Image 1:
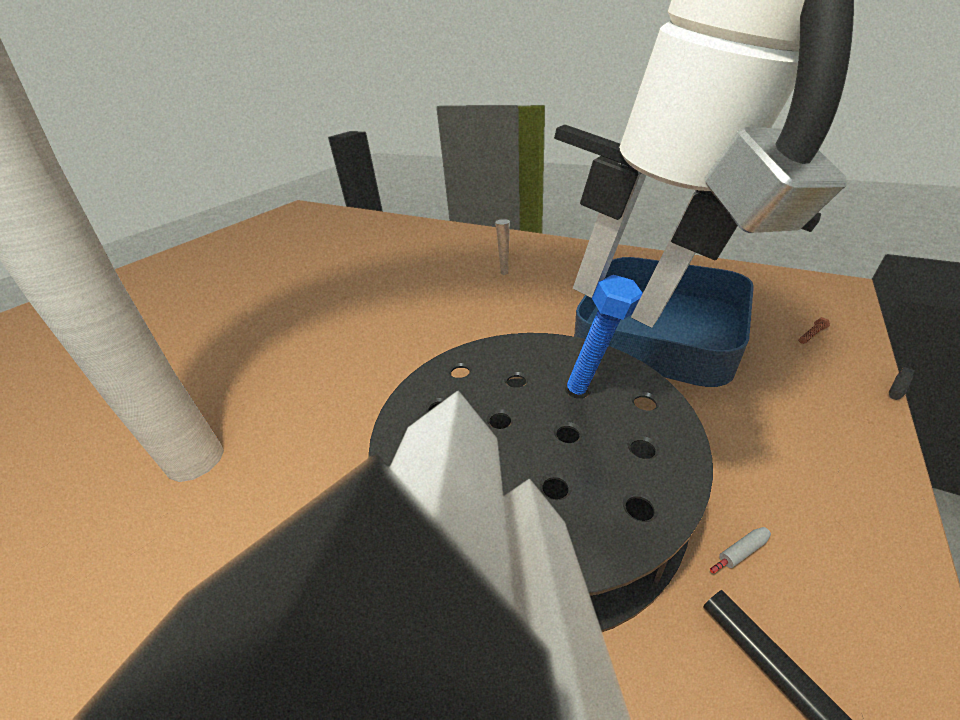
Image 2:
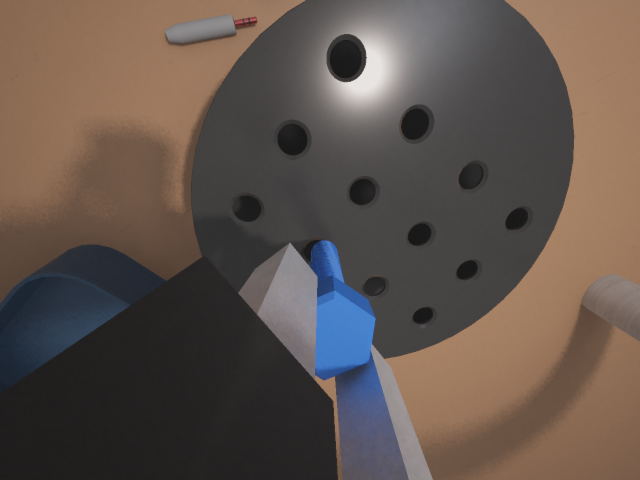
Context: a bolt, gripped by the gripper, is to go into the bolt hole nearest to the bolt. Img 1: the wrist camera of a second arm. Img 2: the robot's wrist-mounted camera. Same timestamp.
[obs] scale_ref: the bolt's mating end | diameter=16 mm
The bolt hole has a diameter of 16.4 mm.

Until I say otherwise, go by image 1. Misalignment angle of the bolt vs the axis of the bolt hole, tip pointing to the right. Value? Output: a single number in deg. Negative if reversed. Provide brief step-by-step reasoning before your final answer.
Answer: Tip at (576, 387)
50 mm back along its center line: (597, 341)
If it were straight, that would be at (581, 334)
The difference has a component of 16.2 px to the right
At about 1.47 px/mm, that's 16.2 / 1.47 = 11.0 mm
Its rear end leans asin(11.0 / 50) = 13° that way, so its tip points to the left
Answer: -13
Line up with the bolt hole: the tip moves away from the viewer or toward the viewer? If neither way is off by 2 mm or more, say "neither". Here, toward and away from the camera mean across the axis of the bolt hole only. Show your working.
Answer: Image 1: tip at (576, 387), bolt hole at (578, 389)
Image 2: tip at (324, 252), bolt hole at (317, 252)
Let g be the gap along the axis, d the offset away from image 1's camera, and s the offset to the right in image 1
s ≈ -1.2 mm
In image 1 it looks 1.9 mm out along the axis: 0.75 g + 0.66 d = 1.9
In image 2 it looks 4.3 mm across the axis (right is positive): -0.72 d - 0.7 s = 4.3
Solving: g = 6.8 mm, d = -4.8 mm
Answer: Away
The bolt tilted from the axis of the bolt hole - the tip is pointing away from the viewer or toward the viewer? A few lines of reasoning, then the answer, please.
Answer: Tip at (576, 387)
50 mm back along its center line: (597, 341)
If it were straight, that would be at (581, 334)
The difference has a component of 4.1 px toward the viewer
At about 0.81 px/mm, that's 4.1 / 0.81 = 5.1 mm
Its rear end leans asin(5.1 / 50) = 6° that way, so its tip points away from the viewer
Answer: Away
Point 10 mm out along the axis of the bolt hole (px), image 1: (578, 380)
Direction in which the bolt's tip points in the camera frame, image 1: [-0.12, 0.68, 0.72]
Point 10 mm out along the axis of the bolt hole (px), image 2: (319, 260)
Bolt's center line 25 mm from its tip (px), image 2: (324, 264)
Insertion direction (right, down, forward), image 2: [-0.14, -0.40, 0.91]
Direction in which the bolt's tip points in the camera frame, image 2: [0.00, -0.21, 0.98]
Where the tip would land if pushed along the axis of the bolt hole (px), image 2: (322, 247)
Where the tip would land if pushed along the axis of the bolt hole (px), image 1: (576, 393)
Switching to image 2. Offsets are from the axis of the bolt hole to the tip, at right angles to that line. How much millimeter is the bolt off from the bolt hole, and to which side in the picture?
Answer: 4.3 mm to the right
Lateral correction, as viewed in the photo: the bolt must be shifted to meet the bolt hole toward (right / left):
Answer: Left
